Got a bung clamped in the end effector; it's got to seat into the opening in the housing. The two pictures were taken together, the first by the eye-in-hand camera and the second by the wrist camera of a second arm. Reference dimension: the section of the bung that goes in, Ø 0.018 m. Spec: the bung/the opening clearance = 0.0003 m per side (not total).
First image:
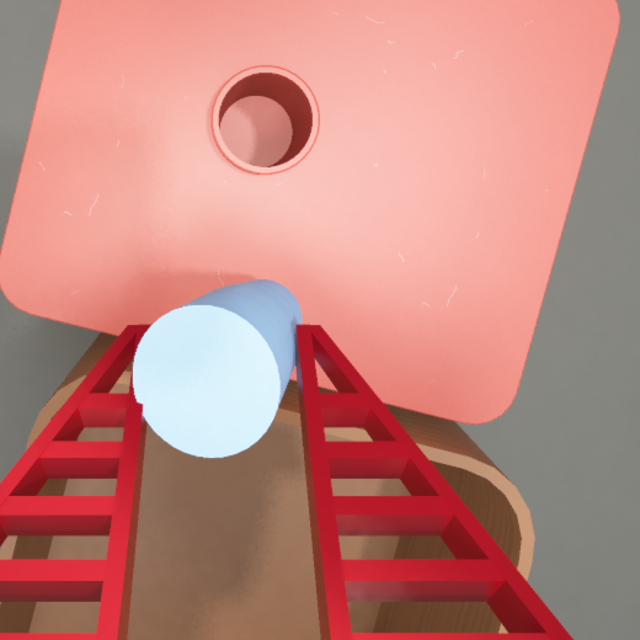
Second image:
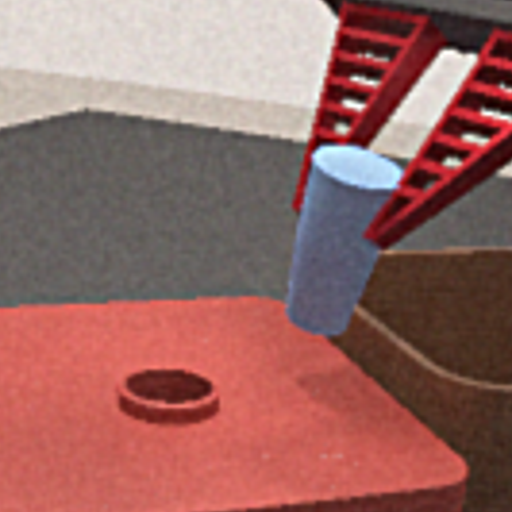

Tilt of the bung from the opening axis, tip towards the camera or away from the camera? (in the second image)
away

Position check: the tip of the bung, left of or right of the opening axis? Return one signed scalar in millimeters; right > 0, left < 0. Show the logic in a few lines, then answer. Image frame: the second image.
Tip at (316, 317), opening at (169, 385)
Gap along the axis ≈ 10.3 mm
Pushed straight in, it lands at (311, 360)
Its miss has a component of 140.1 px right
Scale that way ≈ 4.65 px/mm
Offset = 140.1 / 4.65 = 30.1 mm
Answer: 30.1

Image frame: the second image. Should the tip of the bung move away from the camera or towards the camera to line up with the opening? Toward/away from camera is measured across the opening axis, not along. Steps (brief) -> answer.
Tip at (316, 317), opening at (169, 385)
Gap along the axis ≈ 10.3 mm
Pushed straight in, it lands at (311, 360)
Its miss has a component of 36.1 px away from the camera
Scale that way ≈ 1.75 px/mm
Offset = 36.1 / 1.75 = 20.6 mm
Answer: towards

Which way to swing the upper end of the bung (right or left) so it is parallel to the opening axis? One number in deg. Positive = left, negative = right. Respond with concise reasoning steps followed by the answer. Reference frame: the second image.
Tip at (316, 317)
30 mm back along its center line: (350, 198)
If it were straight, that would be at (329, 185)
The difference has a component of 20.0 px right
At about 4.73 px/mm, that's 20.0 / 4.73 = 4.2 mm
Its upper end leans asin(4.2 / 30) = 8° that way, so its tip points left
Answer: 8
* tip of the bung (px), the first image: (263, 317)
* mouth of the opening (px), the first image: (265, 120)
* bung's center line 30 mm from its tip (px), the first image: (220, 364)
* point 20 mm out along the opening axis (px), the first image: (273, 109)
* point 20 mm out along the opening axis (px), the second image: (174, 294)
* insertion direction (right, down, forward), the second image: [-0.06, 0.94, 0.33]
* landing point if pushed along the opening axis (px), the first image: (260, 305)

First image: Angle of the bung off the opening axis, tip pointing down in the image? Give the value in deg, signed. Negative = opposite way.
1
